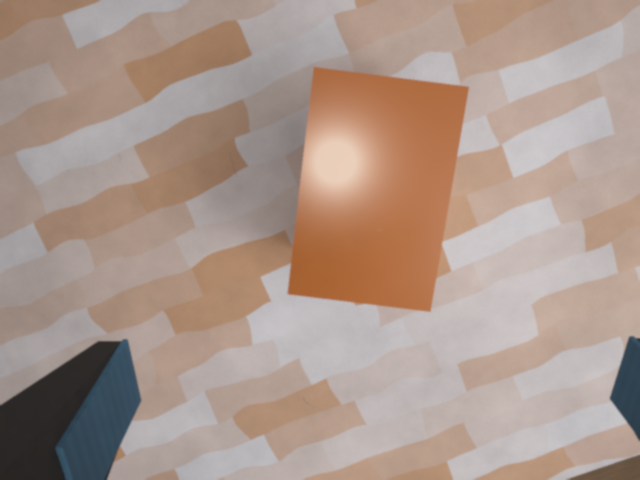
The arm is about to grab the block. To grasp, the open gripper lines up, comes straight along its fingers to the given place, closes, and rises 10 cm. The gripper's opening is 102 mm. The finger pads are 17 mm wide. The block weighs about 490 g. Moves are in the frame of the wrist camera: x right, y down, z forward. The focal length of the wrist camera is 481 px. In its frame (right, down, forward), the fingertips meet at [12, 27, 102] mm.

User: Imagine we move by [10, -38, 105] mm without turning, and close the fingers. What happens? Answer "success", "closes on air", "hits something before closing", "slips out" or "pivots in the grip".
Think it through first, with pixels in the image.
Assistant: Open fingertips: [251, 217] and [489, 215]
Their height above the table: 87 mm
Way in: clear.
The fingers overlap it by 10 mm from their tips.
Width at the pads: 64 mm
Once gripped, the pads press on it about 5° from head-on.
Weight: about 490 g
Center of mass: [365, 186]
The pads can hold that.
Answer: success
